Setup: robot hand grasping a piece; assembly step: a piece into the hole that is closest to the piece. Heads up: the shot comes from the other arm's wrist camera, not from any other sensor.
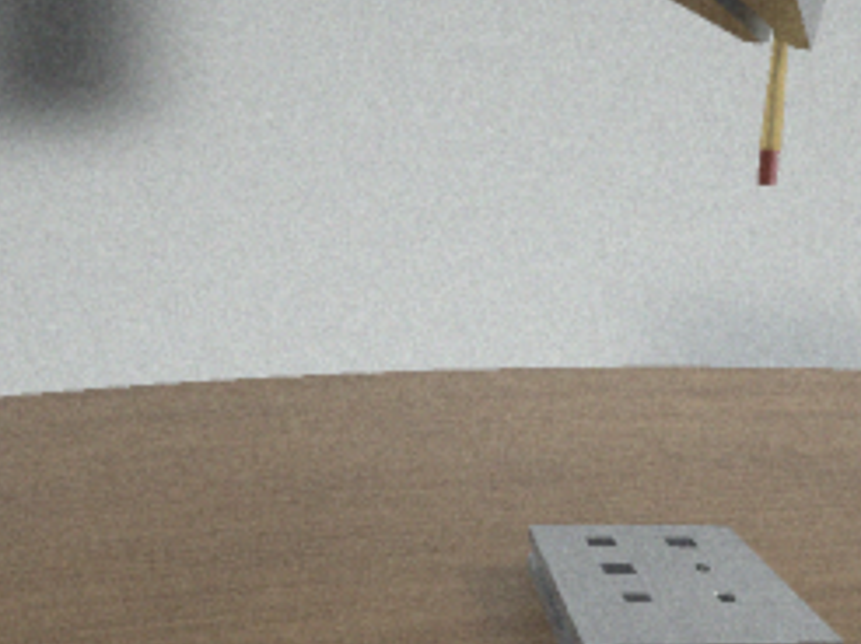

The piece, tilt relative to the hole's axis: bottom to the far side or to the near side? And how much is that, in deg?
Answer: 7° to the far side
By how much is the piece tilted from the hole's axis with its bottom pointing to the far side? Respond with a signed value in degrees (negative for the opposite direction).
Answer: 7
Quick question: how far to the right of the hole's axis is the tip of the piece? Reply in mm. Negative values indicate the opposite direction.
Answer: 0.8
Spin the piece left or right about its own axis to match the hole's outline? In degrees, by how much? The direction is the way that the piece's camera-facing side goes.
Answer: Hard to tell from this view: probably between 21° right and 79° right. A closer look or another angle would help.
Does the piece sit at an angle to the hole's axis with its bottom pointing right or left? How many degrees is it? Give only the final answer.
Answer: 2° left
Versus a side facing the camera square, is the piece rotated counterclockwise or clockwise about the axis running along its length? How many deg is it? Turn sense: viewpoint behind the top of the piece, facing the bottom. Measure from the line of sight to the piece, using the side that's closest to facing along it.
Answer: Can't tell exactly from this view: somewhere between 64° clockwise and 6° clockwise. I'd look again from closer, or from another side.
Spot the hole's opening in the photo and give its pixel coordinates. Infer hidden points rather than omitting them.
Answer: (726, 597)
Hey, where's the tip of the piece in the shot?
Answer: (766, 184)
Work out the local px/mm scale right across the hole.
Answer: 6.3
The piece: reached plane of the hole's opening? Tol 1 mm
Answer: No
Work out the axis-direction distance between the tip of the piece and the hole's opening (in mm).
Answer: 64.5
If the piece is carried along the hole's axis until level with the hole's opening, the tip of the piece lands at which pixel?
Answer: (731, 595)
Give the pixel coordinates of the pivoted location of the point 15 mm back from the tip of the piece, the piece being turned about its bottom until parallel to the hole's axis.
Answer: (772, 86)
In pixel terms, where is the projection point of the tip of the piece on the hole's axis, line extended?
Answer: (761, 183)
